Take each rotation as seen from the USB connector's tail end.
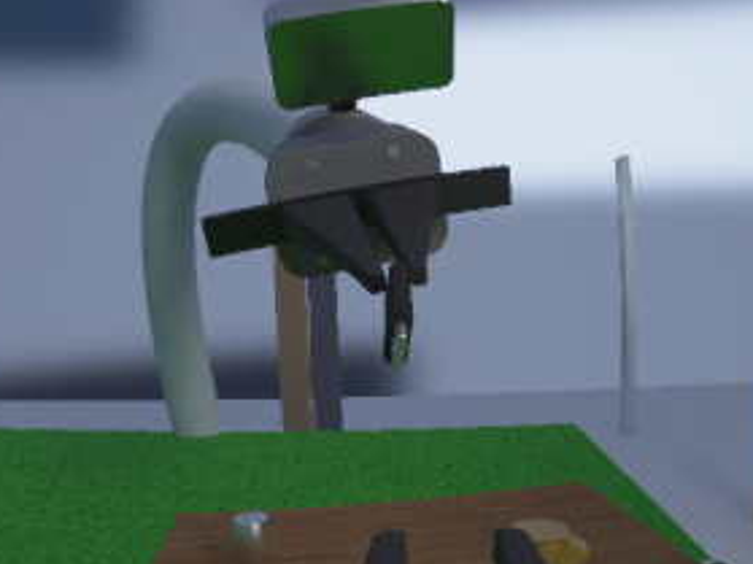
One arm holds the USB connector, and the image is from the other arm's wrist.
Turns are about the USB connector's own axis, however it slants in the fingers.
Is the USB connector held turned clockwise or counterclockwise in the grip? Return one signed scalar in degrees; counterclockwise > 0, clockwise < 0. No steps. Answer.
15.5
